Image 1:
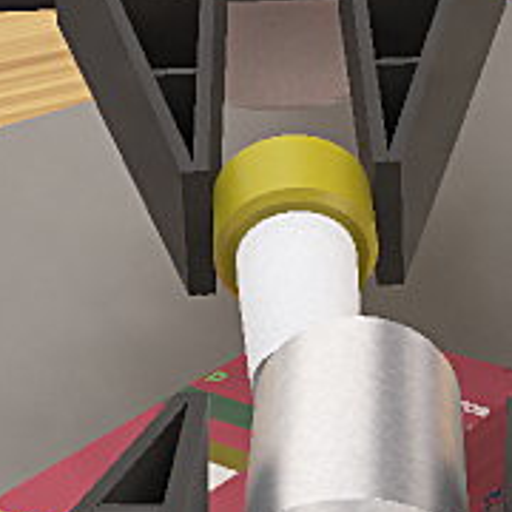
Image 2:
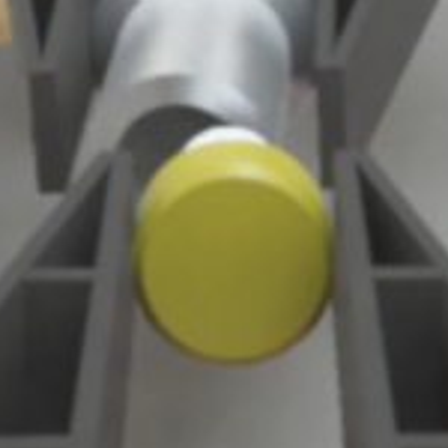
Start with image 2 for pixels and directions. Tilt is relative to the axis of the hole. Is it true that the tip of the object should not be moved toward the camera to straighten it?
No
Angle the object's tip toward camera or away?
toward
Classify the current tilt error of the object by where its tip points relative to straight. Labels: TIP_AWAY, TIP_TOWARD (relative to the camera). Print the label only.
TIP_AWAY
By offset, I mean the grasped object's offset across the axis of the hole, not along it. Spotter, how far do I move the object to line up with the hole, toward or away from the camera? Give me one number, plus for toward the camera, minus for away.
-1.0 mm
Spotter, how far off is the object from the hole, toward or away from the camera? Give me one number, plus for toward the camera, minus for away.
+1.0 mm
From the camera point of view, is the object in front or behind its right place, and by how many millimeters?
In front, 1.0 mm
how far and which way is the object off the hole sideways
4.9 mm right
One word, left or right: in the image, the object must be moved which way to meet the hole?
left
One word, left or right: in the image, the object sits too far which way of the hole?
right
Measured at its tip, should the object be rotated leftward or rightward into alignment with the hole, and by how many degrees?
Rightward, 3°
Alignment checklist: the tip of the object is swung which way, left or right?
left
